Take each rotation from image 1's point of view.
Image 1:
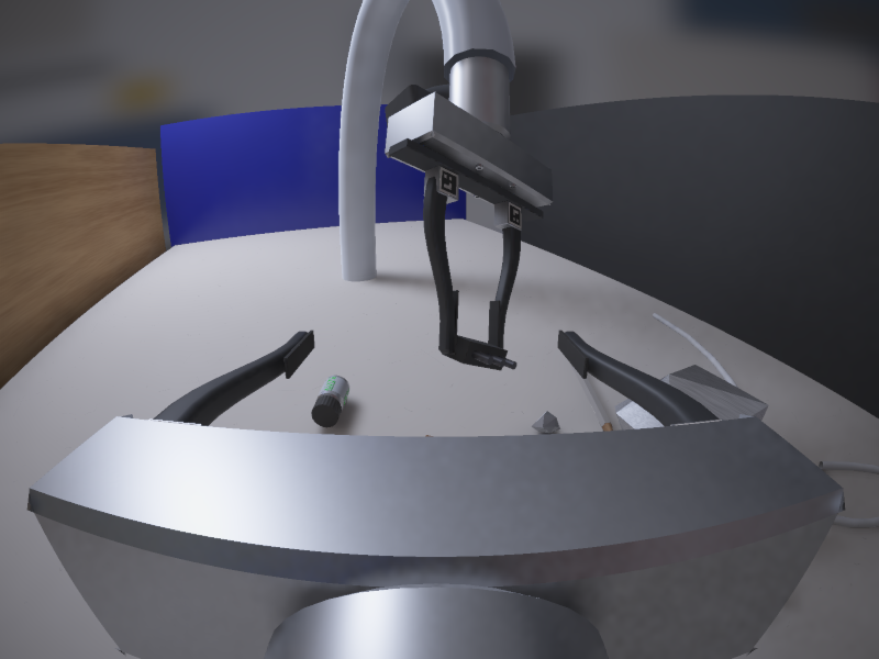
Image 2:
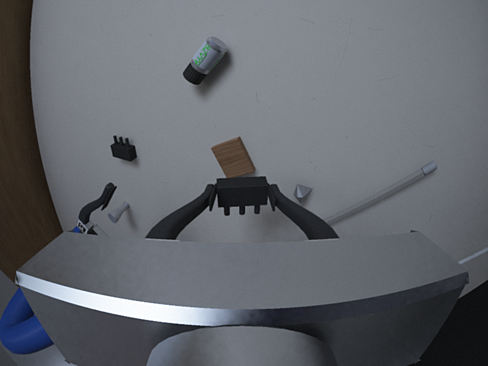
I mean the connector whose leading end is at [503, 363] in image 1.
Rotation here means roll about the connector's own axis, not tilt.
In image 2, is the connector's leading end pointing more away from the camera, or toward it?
Away

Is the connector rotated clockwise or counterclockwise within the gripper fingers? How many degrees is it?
Clockwise, 5°

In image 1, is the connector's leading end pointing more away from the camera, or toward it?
Toward

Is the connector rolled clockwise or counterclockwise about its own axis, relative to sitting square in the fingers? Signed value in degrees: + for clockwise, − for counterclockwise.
5
